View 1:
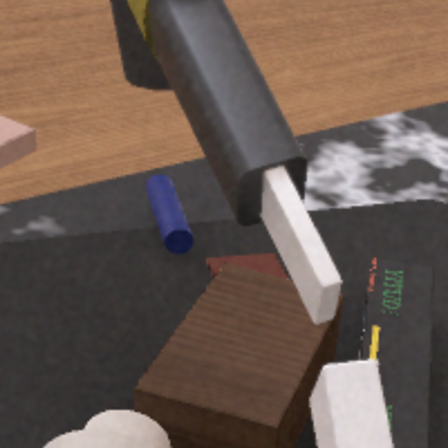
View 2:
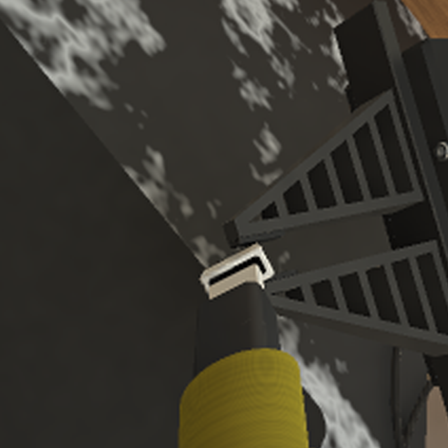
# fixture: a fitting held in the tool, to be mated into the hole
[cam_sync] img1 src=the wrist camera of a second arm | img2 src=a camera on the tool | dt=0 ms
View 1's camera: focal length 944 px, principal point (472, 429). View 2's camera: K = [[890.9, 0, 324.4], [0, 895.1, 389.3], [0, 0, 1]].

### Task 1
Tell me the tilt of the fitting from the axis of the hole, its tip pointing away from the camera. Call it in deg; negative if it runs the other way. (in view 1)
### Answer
-4

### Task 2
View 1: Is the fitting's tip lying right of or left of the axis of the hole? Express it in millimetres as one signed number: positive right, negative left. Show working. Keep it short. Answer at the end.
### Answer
Tip at (328, 303), hole at (341, 379)
Gap along the axis ≈ 10.6 mm
Pushed straight in, it lands at (342, 379)
Its miss has a component of 1.0 px right
Scale that way ≈ 7.76 px/mm
Offset = 1.0 / 7.76 = 0.1 mm
=> +0.1

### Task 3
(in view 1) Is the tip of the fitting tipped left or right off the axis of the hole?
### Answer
right
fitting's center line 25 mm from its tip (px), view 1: (252, 152)
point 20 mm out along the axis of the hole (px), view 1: (315, 237)
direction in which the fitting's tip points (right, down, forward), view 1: [0.45, 0.86, -0.22]
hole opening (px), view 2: (237, 276)
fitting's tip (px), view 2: (235, 280)
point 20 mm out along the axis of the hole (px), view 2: (237, 284)
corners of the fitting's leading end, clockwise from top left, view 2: (210, 285), (255, 263), (261, 274), (216, 296)
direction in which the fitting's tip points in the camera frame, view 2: [-0.10, -0.46, 0.88]
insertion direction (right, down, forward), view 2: [-0.10, -0.20, 0.97]
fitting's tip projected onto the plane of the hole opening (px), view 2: (235, 276)
